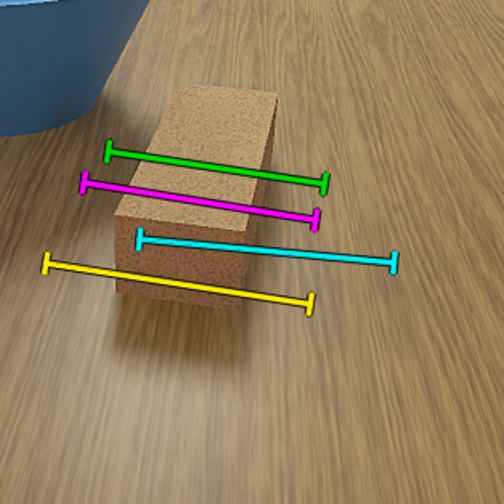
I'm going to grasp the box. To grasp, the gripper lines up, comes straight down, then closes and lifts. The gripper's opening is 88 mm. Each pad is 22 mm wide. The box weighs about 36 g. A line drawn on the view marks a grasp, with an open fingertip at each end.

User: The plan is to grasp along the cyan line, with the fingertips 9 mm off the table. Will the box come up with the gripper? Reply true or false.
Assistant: false
